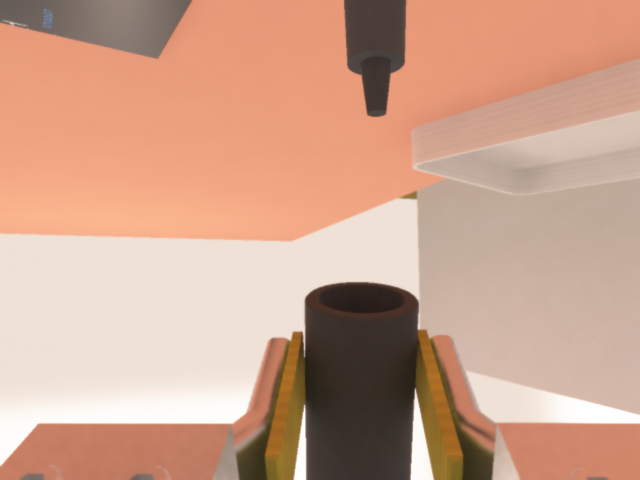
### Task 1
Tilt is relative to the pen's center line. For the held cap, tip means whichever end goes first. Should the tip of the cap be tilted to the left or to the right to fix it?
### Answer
The tip should be tilted to the left.
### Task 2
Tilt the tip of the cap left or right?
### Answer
Left
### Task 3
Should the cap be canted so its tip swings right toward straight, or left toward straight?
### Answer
Left
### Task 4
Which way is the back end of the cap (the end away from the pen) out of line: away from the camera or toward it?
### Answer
Away from the camera
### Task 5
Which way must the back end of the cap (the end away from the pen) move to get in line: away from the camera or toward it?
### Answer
Toward it
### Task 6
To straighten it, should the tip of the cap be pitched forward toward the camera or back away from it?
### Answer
The tip should be pitched back away from the camera.
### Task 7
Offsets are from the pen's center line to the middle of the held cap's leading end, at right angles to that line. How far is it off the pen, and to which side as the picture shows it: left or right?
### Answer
3 mm to the left
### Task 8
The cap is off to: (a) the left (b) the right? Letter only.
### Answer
a
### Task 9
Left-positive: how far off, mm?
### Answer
3 mm
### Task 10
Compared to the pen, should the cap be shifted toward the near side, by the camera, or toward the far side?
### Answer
Toward the far side, 14 mm.
